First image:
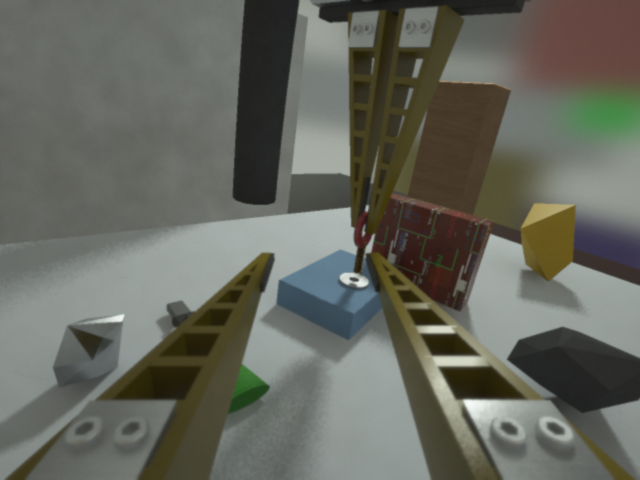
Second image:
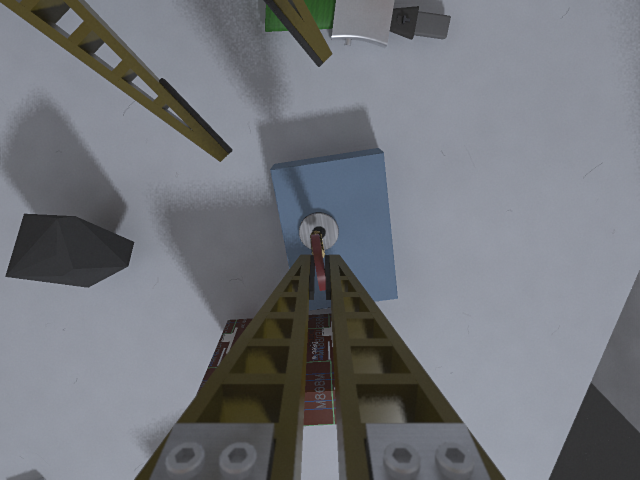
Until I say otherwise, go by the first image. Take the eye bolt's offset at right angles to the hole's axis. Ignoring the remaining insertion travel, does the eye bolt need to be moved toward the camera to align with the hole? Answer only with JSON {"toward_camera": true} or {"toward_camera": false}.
{"toward_camera": false}

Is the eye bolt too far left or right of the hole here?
right

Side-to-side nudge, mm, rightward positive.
-1 mm

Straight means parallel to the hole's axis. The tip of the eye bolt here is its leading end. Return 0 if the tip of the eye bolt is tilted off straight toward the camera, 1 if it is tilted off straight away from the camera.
0
